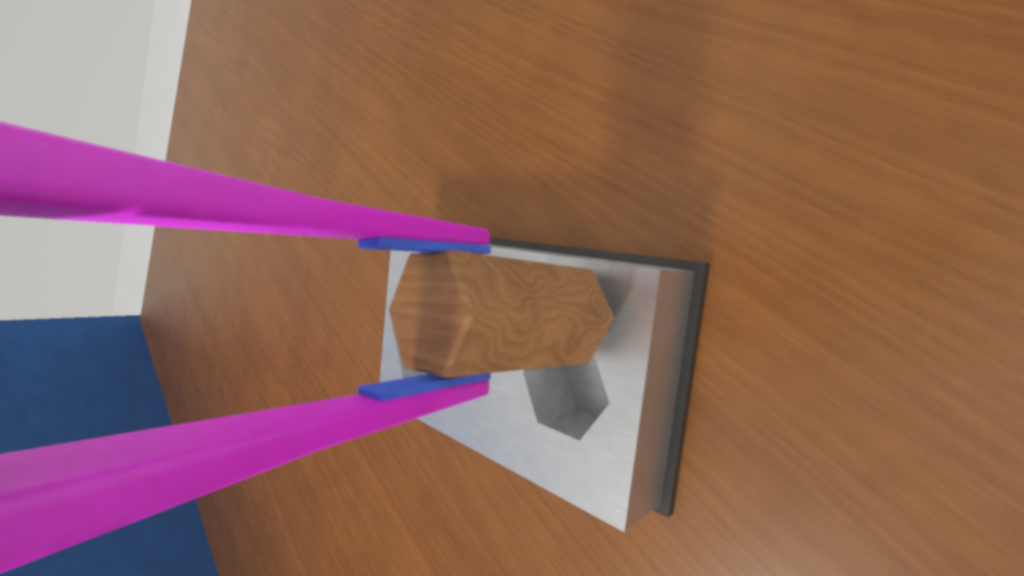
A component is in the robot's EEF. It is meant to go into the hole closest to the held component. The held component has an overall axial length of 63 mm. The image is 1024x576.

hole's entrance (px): (563, 386)
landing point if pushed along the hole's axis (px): (582, 314)
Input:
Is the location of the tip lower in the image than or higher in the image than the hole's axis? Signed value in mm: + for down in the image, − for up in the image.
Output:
-24.8
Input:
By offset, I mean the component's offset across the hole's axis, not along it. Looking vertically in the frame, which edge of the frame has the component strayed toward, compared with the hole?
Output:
The top edge
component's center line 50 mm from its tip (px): (462, 312)
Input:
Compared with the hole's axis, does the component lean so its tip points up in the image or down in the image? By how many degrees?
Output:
down, 4°
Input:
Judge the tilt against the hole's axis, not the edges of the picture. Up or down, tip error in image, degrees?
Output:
Down 4°
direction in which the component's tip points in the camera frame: [0.70, 0.06, 0.72]
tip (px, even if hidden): (571, 315)
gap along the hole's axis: 7.2 mm
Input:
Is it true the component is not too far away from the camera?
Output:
Yes
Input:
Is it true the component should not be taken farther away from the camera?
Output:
No
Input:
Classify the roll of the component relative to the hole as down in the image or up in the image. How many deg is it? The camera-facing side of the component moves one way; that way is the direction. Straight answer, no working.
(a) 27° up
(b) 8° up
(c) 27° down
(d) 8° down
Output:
b
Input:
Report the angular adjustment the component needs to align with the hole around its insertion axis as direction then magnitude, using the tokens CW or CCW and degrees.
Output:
CW 8
